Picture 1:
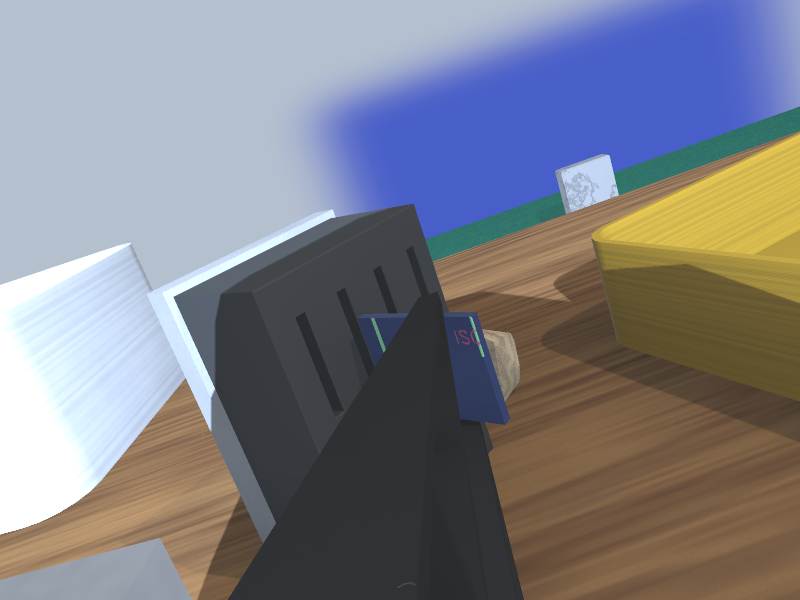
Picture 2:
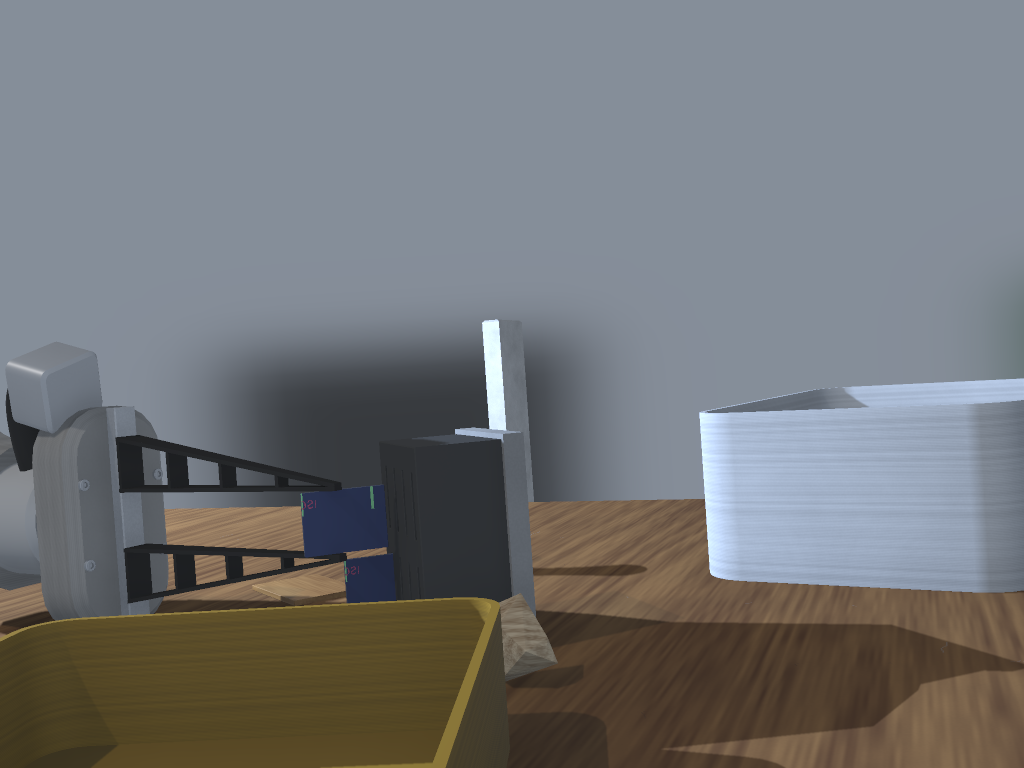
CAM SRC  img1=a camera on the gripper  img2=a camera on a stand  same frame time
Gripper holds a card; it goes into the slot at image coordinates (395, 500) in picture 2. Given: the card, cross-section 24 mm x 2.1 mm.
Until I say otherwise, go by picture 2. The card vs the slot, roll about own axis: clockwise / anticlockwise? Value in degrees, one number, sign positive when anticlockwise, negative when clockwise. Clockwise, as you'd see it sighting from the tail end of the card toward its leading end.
0
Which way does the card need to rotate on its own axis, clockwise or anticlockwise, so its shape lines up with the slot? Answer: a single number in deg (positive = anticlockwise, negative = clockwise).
0
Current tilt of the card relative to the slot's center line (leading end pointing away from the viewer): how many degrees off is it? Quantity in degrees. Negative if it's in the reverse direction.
0
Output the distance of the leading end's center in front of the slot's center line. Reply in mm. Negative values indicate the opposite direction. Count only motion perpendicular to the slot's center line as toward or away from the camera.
-1.7
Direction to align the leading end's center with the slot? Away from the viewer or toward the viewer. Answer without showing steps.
toward
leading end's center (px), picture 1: (377, 363)
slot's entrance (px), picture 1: (359, 338)
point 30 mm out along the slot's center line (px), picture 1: (461, 340)
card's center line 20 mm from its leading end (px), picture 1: (444, 366)
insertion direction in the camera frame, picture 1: [-0.72, 0.04, 0.70]
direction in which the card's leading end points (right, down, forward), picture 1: [-0.72, 0.04, 0.70]
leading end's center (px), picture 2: (385, 515)
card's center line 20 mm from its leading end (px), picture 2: (334, 521)
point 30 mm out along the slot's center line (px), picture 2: (318, 508)
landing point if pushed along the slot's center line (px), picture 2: (396, 514)
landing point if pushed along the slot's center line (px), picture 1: (365, 362)
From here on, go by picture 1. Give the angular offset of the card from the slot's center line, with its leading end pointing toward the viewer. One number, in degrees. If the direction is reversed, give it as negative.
0
